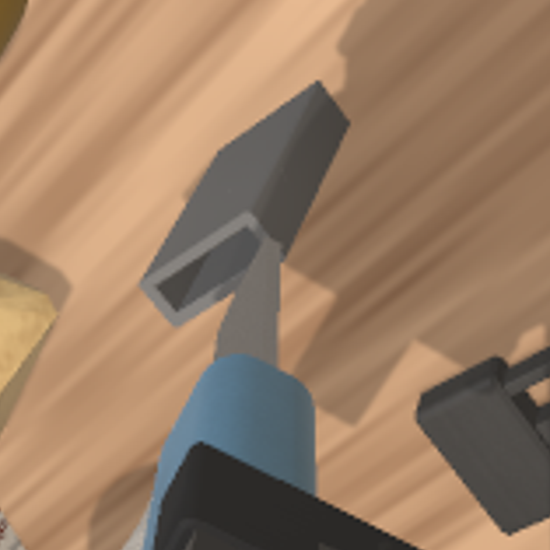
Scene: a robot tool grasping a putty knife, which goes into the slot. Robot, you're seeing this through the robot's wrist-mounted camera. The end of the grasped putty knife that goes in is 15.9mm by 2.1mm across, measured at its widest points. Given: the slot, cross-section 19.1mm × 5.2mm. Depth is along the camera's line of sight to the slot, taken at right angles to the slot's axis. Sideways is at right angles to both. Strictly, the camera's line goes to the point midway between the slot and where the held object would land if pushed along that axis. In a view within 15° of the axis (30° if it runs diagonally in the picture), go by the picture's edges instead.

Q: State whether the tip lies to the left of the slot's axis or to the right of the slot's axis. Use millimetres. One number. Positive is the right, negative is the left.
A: 5.3

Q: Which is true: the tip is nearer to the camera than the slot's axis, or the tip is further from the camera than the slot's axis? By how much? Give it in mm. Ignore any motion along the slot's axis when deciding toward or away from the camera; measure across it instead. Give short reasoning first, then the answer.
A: Tip at [249, 273], slot at [210, 271]
Gap along the axis ≈ 3.0 mm
Pushed straight in, it lands at [255, 263]
Its miss has a component of 29.5 px nearer to the camera
Scale that way ≈ 5.73 px/mm
Offset = 29.5 / 5.73 = 5.1 mm
Final answer: 5.1 mm nearer

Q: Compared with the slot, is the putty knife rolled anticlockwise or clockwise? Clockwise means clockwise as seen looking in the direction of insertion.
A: Anticlockwise

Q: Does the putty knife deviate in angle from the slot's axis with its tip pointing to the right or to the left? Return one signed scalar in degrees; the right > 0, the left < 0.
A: -6

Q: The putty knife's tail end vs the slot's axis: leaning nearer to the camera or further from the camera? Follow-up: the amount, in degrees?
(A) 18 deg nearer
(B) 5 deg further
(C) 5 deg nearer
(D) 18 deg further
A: A

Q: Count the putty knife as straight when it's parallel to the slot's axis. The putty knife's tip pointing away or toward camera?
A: away

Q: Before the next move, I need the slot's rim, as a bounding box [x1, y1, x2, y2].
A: [154, 227, 268, 313]

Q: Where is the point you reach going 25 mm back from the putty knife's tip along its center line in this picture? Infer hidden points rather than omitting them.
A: [245, 329]

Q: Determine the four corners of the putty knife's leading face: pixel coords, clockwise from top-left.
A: [265, 236], [271, 239], [234, 308], [228, 305]

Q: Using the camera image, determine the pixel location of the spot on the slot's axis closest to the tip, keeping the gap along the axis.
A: [205, 281]
